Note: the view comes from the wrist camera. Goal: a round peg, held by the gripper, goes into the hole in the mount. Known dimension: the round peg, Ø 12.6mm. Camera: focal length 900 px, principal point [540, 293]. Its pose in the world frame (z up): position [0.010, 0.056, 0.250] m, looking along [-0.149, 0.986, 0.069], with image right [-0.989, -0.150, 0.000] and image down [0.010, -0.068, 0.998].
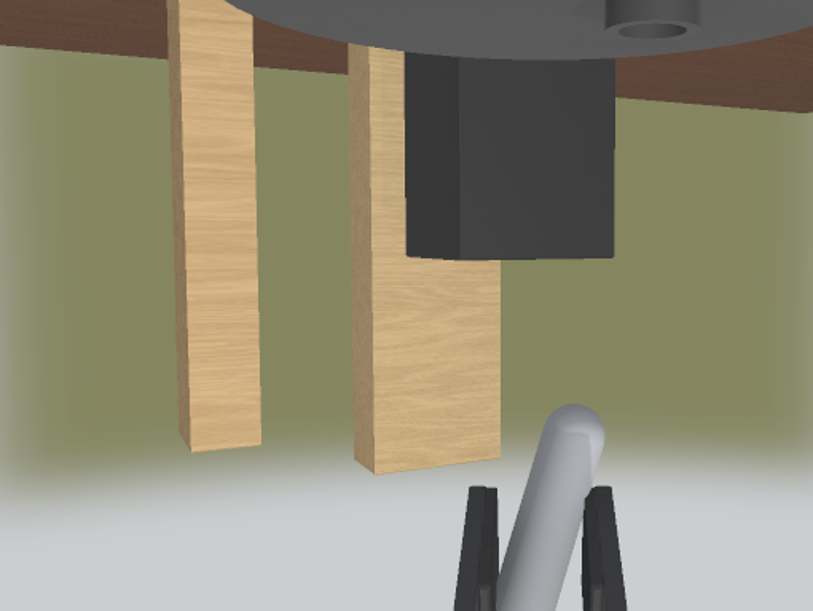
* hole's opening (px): [652, 31]
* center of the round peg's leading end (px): [582, 405]
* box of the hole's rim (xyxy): [617, 23, 687, 38]
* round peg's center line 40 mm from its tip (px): [524, 601]
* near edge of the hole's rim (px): [653, 23]
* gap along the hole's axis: 72 mm
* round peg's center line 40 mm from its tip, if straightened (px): [582, 599]
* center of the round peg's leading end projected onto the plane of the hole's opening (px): [583, 40]

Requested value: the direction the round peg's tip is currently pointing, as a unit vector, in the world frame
[-0.31, 0.12, -0.94]

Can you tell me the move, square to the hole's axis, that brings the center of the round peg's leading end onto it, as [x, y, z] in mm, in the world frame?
[-11.0, -10.1, 0.0]

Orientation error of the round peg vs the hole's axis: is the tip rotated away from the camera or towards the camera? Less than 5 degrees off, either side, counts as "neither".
away

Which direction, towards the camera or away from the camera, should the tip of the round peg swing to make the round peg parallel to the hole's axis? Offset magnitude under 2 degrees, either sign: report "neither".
towards

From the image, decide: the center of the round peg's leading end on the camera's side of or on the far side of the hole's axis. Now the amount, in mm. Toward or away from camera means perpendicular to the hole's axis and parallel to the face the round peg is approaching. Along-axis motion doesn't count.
far side, 7 mm

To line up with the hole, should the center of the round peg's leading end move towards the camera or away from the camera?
towards

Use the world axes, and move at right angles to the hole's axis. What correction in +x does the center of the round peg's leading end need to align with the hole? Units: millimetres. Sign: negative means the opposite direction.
-11

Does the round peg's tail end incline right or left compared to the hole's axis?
left

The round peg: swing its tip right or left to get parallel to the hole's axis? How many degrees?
left, 16 degrees

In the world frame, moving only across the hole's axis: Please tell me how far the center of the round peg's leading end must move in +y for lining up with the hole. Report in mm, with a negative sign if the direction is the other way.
-10
